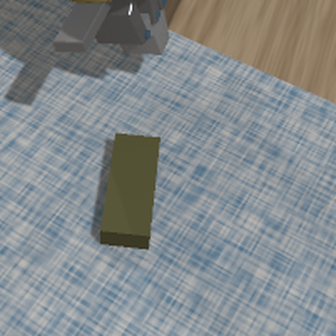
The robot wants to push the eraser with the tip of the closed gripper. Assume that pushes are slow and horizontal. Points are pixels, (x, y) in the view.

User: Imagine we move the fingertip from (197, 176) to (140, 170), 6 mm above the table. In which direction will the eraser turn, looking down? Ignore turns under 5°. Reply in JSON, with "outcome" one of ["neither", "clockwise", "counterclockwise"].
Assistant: {"outcome": "counterclockwise"}
